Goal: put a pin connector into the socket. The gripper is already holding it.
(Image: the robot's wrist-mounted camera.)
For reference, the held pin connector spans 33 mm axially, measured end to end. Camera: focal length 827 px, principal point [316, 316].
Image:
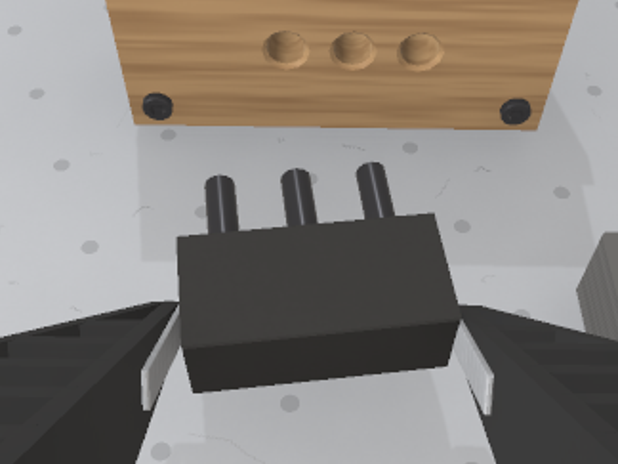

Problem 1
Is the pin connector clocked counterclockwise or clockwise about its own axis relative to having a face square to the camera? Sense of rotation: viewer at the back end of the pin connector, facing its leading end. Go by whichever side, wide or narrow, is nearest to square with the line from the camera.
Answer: Clockwise
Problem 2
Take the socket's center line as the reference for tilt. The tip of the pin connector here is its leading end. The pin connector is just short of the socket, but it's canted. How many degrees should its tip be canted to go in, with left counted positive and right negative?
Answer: -8°
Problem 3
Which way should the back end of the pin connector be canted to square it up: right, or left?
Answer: It should be canted left.
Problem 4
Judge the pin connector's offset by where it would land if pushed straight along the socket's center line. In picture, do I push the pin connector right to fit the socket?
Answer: Yes
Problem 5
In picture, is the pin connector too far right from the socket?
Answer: No
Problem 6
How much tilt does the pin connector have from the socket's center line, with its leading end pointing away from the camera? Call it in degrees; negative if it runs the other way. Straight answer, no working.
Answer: 0
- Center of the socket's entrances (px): [353, 51]
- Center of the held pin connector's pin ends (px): [295, 178]
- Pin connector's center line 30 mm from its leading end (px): [319, 339]
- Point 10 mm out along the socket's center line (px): [353, 90]
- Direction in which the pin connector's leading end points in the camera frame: [-0.13, -0.84, 0.54]
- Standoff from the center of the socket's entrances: 30.5 mm
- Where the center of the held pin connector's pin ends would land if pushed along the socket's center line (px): [299, 50]
